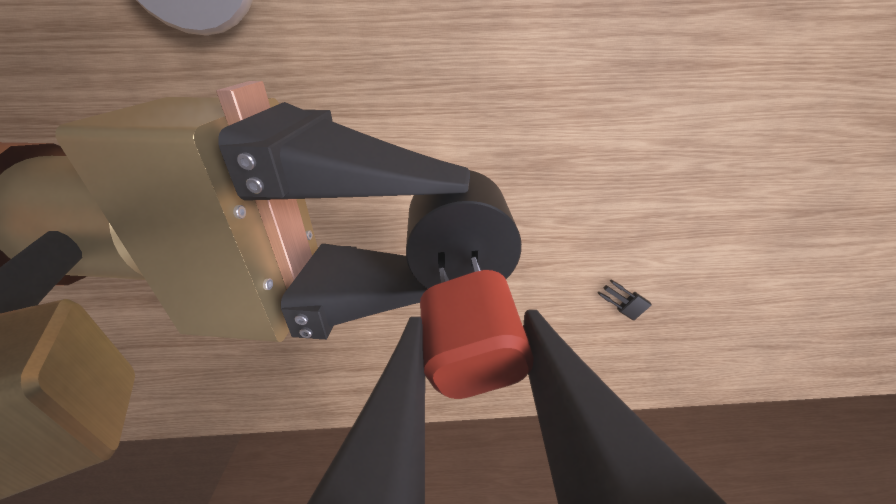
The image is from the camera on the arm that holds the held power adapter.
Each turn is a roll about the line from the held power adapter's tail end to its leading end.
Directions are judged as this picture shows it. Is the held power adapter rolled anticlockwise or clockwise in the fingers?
Anticlockwise

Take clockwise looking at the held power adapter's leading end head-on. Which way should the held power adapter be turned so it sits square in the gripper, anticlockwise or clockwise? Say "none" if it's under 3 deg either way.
Anticlockwise
